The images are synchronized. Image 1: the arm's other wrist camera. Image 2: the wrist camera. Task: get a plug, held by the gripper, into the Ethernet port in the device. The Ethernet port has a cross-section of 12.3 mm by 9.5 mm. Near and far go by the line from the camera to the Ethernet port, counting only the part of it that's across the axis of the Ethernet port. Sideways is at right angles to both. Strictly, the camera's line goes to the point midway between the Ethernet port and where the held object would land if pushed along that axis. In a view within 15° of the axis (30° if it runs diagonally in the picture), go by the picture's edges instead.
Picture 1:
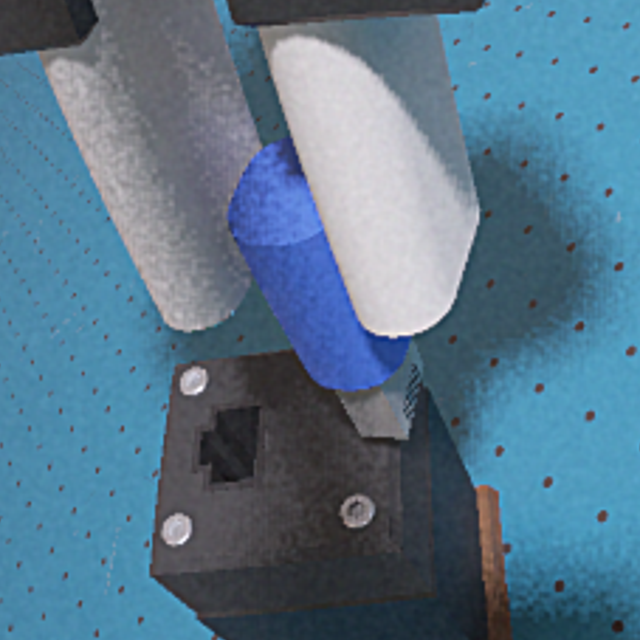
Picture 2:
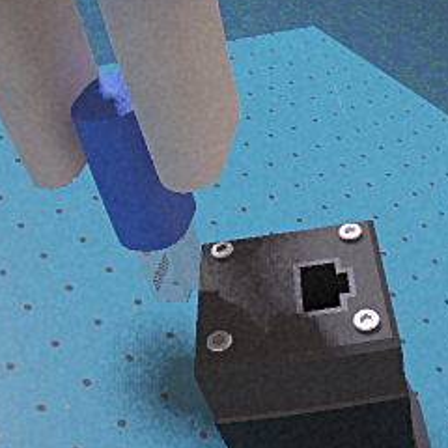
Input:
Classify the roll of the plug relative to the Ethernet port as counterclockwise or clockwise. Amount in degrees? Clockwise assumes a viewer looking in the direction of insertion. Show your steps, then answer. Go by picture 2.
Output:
Across its tip, its midline runs from [159, 279] to [201, 281]
Matched to the Ethernet port, that would run from [158, 283] to [201, 277]
So it's rolled about 12° clockwise
Final answer: 12° clockwise
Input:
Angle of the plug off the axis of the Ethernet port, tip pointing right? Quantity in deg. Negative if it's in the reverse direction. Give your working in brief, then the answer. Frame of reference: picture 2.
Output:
Tip at [180, 280]
30 mm back along its center line: [134, 153]
If it were straight, that would be at [134, 153]
The difference has a component of 0.0 px right
At about 5.86 px/mm, that's 0.0 / 5.86 = 0.0 mm
Its rear end leans asin(0.0 / 30) = 0° that way
Final answer: 0
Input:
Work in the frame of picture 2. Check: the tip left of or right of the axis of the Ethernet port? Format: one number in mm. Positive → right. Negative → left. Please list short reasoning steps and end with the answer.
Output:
Tip at [180, 280], Ethernet port at [319, 286]
Gap along the axis ≈ 6.5 mm
Pushed straight in, it lands at [189, 303]
Its miss has a component of 129.8 px left
Scale that way ≈ 5.02 px/mm
Offset = 129.8 / 5.02 = 25.9 mm
Final answer: -25.9
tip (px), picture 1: [393, 400]
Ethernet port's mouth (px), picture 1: [235, 444]
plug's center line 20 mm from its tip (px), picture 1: [349, 312]
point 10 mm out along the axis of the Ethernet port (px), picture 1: [207, 408]
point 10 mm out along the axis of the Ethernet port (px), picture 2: [312, 250]
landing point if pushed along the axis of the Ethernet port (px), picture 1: [405, 424]
